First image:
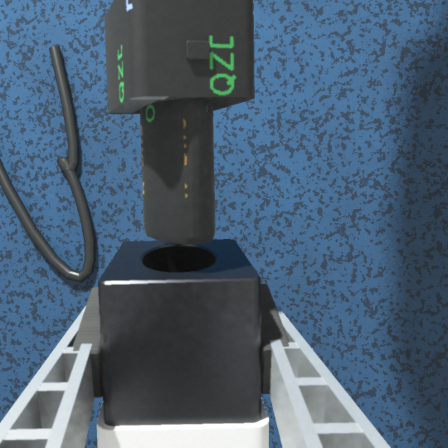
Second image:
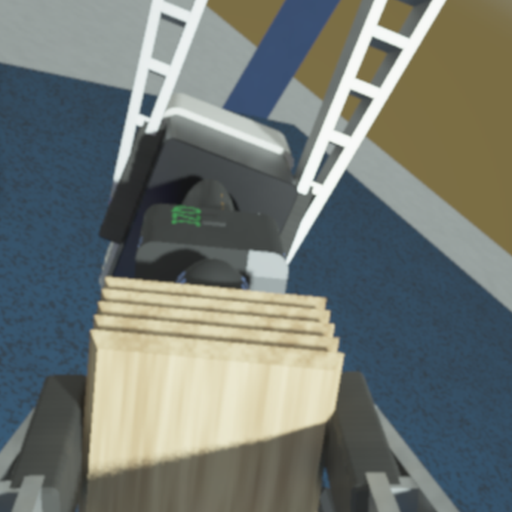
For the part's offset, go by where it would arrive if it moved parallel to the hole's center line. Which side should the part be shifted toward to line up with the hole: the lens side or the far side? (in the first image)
the far side

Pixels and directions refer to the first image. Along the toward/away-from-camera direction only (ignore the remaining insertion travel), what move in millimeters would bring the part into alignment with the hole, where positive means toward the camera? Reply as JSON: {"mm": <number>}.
{"mm": -5.9}

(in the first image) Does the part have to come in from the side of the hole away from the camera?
No
